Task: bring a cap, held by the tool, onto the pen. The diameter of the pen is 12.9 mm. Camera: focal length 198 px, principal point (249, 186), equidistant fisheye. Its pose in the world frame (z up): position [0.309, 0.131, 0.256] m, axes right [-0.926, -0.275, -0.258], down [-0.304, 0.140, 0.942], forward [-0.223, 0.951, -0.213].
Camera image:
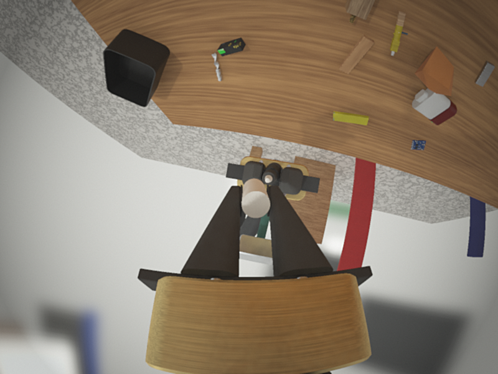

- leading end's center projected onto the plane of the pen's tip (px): (261, 180)
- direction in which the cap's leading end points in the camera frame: [-0.01, -0.24, 0.97]
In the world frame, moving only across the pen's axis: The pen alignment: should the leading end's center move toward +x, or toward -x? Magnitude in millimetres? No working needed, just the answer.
4.3 mm -x
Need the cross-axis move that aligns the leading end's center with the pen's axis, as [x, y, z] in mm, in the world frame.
[-4.3, -2.5, -0.6]
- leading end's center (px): (253, 189)
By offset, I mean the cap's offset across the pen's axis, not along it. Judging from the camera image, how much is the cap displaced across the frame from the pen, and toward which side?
5.0 mm toward the left
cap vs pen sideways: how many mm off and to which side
5.0 mm, left
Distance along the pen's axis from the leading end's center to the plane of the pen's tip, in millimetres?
Hard to tell at this size: about 14 to 31 mm. A closer look would settle it.
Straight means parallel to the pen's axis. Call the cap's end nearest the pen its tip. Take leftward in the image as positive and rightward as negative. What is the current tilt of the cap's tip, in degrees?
16°
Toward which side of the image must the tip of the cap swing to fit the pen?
Right
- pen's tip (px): (267, 180)
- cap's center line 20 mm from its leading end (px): (255, 197)
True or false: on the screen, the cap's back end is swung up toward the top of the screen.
True
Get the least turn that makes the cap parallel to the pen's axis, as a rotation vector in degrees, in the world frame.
[-8, 5, 13]
